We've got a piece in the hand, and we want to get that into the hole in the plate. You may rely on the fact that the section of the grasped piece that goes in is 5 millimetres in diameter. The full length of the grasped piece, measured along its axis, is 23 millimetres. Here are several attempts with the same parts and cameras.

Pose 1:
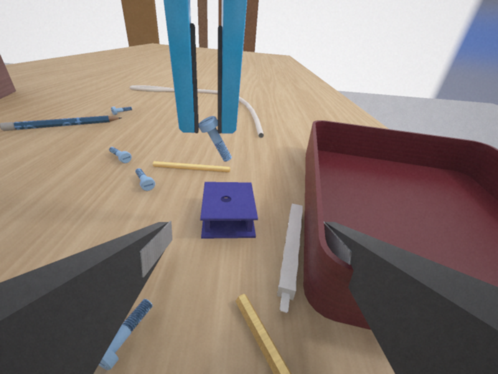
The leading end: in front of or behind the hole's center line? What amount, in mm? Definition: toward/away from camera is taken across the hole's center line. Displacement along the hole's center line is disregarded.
2 mm in front

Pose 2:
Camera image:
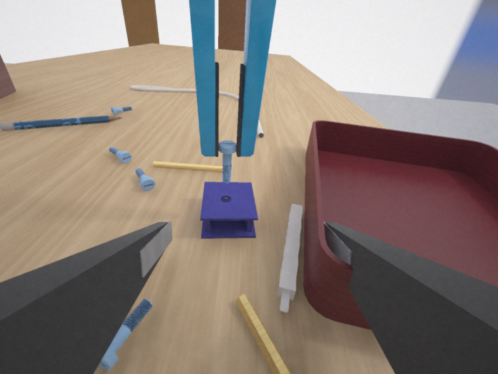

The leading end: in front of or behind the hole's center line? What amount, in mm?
0 mm

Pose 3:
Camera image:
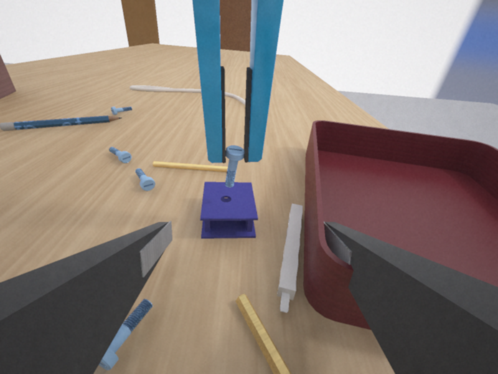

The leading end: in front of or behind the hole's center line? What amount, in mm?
3 mm in front

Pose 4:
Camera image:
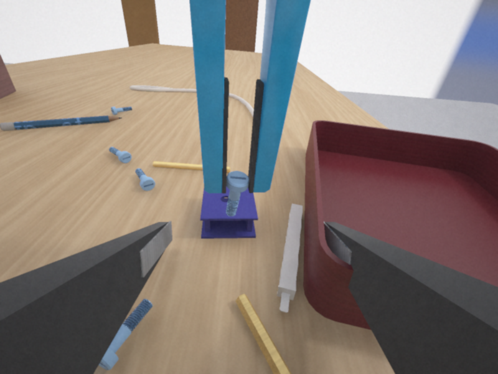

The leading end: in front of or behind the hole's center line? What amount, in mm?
27 mm in front

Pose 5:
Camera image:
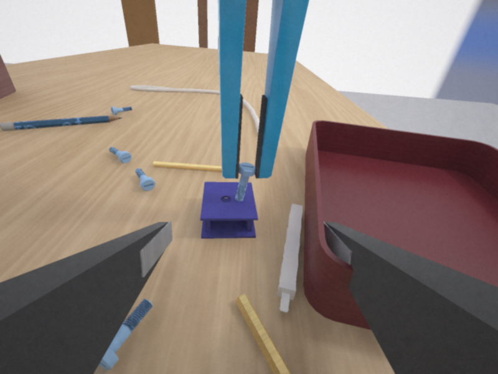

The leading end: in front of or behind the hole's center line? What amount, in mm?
0 mm

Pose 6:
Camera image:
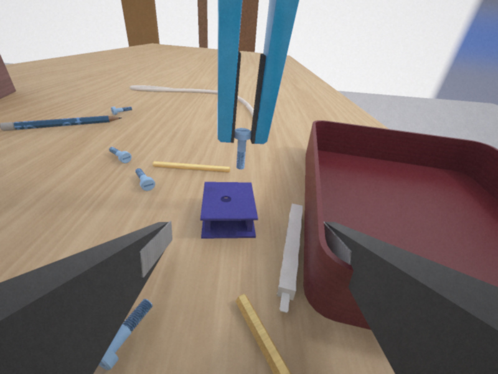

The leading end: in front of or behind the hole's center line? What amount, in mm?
9 mm behind

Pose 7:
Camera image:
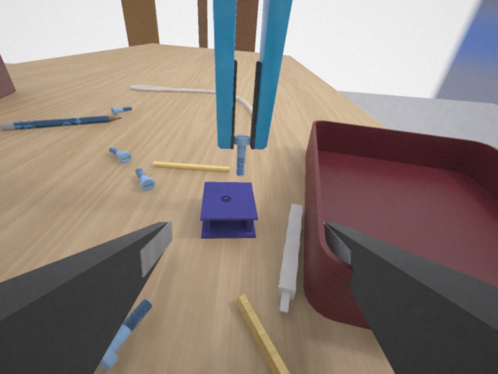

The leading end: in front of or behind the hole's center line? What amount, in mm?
7 mm behind

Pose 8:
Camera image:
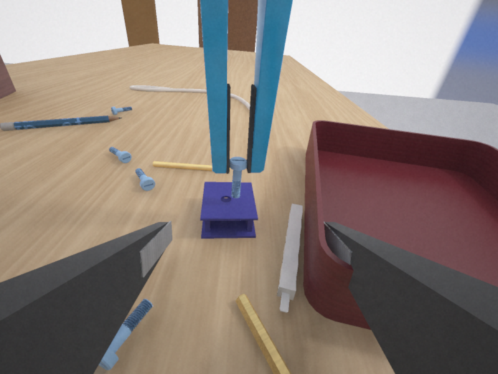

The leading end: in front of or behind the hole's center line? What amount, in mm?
4 mm in front
